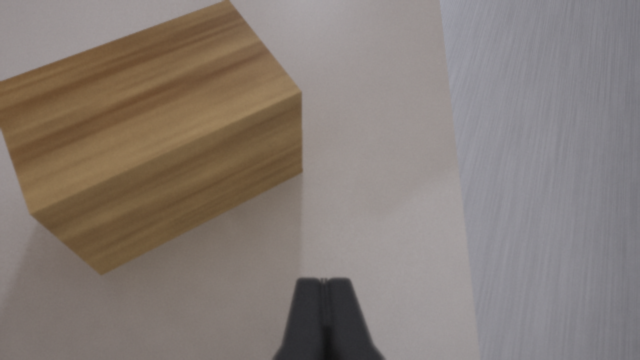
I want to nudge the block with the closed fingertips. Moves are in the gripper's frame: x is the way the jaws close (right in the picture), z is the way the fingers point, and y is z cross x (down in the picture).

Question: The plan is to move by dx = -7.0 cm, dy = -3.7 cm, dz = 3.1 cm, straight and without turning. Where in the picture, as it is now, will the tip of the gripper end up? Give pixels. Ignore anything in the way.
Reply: (61, 117)

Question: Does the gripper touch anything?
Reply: Yes
